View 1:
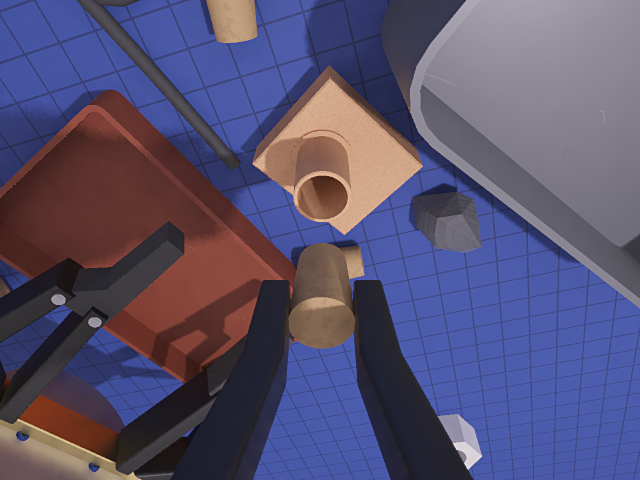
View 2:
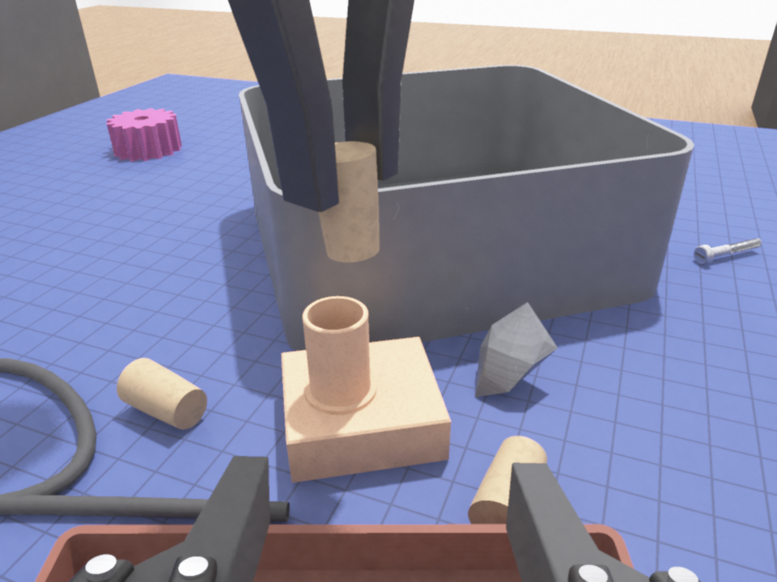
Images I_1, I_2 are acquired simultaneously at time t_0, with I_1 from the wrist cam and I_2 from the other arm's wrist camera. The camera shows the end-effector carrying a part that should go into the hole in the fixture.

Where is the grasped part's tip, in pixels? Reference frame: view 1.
[322, 263]

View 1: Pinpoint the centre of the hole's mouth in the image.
[322, 198]

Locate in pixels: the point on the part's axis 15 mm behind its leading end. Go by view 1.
[322, 293]

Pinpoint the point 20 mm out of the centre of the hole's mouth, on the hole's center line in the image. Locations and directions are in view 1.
[322, 231]

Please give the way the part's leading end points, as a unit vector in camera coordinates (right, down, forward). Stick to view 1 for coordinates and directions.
[0.01, -0.53, 0.85]

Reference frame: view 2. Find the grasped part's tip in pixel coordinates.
[353, 250]

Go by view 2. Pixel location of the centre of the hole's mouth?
[335, 313]

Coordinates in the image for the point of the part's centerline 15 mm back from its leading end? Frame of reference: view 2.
[347, 199]

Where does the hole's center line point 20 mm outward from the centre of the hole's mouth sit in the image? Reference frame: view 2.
[331, 255]

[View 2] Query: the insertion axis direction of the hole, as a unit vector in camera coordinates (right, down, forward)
[0.01, 0.85, 0.53]

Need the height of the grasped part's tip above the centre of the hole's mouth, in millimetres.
24.4

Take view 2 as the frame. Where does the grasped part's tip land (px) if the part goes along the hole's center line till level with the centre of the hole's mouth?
[356, 323]

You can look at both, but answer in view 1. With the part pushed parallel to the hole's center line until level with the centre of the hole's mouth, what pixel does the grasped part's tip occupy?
[322, 219]

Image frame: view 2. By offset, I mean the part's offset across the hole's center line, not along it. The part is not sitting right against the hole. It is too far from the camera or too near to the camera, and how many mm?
Too near to the camera, by 5.8 mm.

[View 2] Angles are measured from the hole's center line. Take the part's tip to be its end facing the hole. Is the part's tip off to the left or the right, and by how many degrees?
The right, 3°

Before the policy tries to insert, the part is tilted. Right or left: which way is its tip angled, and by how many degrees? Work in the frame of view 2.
Right, 3 degrees

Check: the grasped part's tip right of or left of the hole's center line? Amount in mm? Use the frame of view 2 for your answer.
6.2 mm right

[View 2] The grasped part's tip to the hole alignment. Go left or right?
left

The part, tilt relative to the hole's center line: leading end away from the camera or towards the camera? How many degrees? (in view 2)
3° towards

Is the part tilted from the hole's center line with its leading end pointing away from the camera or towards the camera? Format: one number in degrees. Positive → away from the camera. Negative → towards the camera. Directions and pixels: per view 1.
4
